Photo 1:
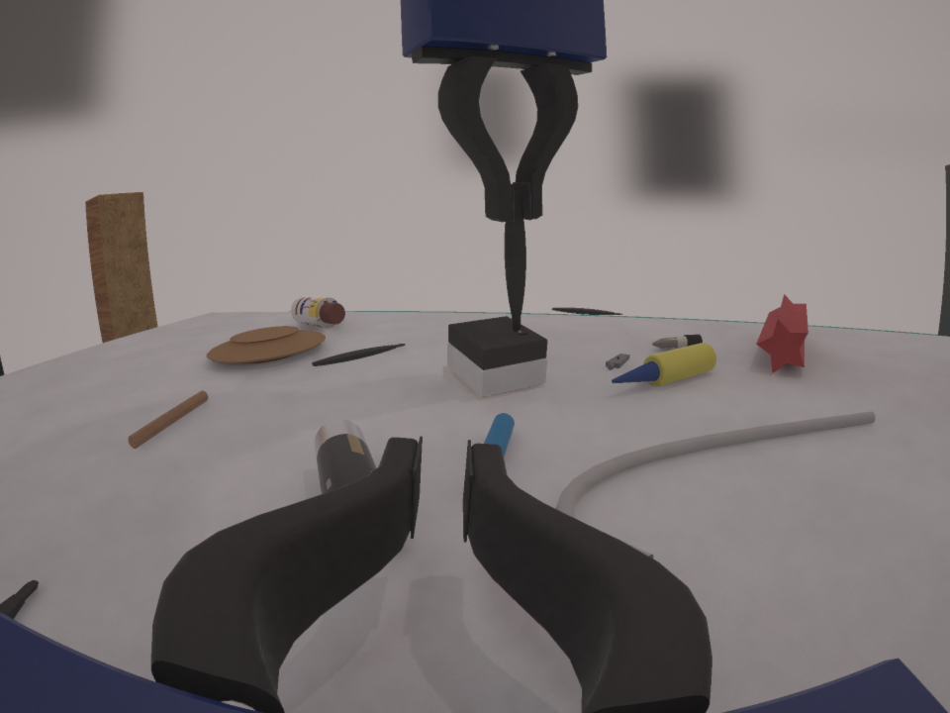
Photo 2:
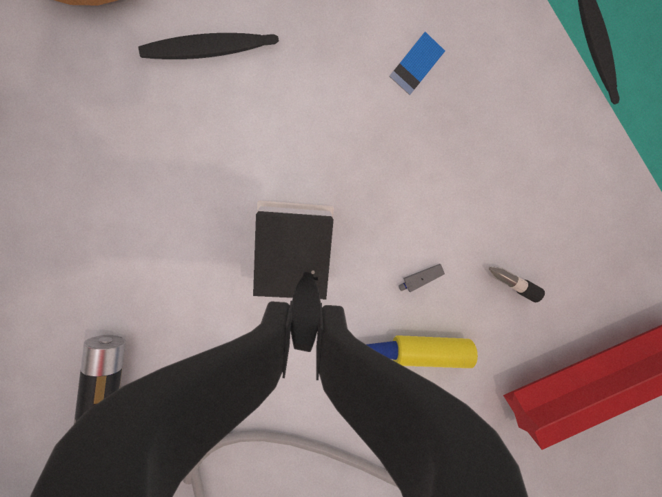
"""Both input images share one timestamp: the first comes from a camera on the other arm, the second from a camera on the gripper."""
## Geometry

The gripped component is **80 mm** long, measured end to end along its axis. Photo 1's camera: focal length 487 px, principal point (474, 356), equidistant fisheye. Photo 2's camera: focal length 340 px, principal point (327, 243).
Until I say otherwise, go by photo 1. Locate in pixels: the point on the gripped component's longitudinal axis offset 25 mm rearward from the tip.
(516, 289)

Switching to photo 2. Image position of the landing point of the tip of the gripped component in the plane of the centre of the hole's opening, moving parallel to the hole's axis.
(308, 272)

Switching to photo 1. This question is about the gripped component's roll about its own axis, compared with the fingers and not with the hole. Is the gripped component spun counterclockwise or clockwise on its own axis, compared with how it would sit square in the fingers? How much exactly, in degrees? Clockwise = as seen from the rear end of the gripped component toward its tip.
9 deg clockwise

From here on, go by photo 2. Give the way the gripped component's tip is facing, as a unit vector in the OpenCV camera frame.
[-0.03, -0.21, 0.98]

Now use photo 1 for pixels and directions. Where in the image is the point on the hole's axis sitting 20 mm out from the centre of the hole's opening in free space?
(524, 300)

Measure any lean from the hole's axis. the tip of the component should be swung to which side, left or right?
left

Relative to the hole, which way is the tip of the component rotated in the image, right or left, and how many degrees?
Right, 3 degrees

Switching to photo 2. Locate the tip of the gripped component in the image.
(308, 273)

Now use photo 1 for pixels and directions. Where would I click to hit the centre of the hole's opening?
(523, 334)

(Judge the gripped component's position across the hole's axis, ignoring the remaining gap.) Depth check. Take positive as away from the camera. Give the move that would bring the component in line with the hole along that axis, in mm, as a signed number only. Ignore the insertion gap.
-1

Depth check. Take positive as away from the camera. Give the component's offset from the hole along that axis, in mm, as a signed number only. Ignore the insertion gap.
+1

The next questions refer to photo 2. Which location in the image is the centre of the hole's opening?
(312, 278)

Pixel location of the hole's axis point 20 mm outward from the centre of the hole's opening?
(314, 292)

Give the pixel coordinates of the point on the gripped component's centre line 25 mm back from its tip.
(307, 288)

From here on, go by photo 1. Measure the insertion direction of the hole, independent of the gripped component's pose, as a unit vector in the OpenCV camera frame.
[-0.02, 0.92, 0.39]

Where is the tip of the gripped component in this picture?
(516, 331)

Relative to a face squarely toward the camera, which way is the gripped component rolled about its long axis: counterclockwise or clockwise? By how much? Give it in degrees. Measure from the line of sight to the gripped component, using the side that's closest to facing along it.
Unclear from this view: probably between 11 deg clockwise and 40 deg counterclockwise. A closer look or another angle would help.

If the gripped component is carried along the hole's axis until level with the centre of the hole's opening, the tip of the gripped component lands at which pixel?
(516, 332)
